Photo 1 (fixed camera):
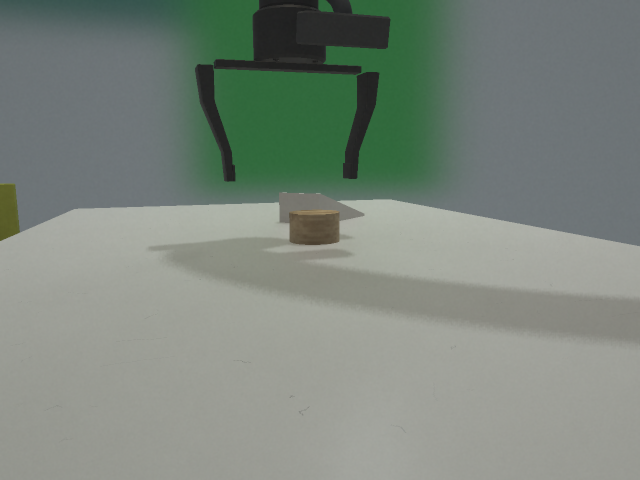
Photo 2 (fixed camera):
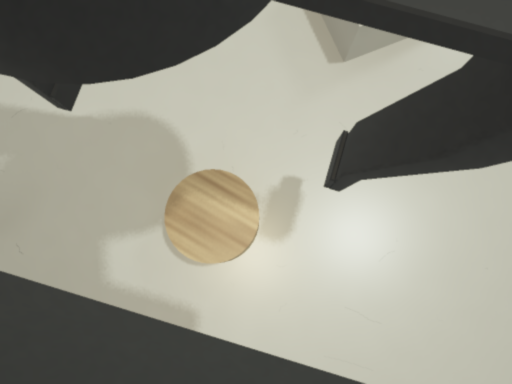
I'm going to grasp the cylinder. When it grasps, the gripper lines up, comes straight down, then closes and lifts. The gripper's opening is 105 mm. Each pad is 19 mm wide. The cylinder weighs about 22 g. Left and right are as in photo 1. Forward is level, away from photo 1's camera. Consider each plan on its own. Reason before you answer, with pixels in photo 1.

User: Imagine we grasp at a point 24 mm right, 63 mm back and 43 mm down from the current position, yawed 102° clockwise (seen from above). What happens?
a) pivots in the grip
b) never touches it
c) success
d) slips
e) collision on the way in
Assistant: Open fingertips: [313, 228] and [327, 247]
Their height above the table: 9 mm
Way in: a finger hits the cylinder at [302, 211].
Answer: e

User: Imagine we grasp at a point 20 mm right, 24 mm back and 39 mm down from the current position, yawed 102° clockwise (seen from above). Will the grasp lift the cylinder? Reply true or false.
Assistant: Open fingertips: [308, 219] and [321, 234]
Their height above the table: 12 mm
Way in: clear.
The fingers overlap it by 13 mm from their tips.
Width at the pads: 42 mm
Once gripped, the pads press on it head-on.
Weight: about 22 g
Center of mass: [314, 226], 0 mm horizontally from the middle of where it's gripped
The pads can hold that.
Answer: true

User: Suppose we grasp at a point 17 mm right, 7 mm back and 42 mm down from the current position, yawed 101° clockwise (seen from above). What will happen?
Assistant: Open fingertips: [305, 220] and [319, 234]
Their height above the table: 10 mm
Way in: clear.
The fingers overlap it by 15 mm from their tips.
Width at the pads: 42 mm
Once gripped, the pads press on it head-on.
Weight: about 22 g
Center of mass: [314, 226], 0 mm horizontally from the middle of where it's gripped
The pads can hold that.
Answer: It's held firmly, and lifts cleanly.

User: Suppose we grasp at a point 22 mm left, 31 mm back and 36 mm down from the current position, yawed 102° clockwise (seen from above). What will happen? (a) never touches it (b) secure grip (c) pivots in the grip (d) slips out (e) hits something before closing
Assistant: Open fingertips: [264, 217] and [265, 232]
Their height above the table: 16 mm
Way in: clear.
Between the pads: nothing. They close 11 mm to the side of it.
Answer: a

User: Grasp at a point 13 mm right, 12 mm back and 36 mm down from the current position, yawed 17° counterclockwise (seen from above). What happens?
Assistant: Open fingertips: [254, 225] and [352, 216]
Their height above the table: 16 mm
Way in: clear.
The fingers overlap it by 9 mm from their tips.
Width at the pads: 40 mm
Once gripped, the pads press on it about 15° from head-on.
Weight: about 22 g
Center of mass: [314, 226], 14 mm horizontally from the middle of where it's gripped
The pads can hold that.
Answer: It's held firmly, and lifts cleanly.
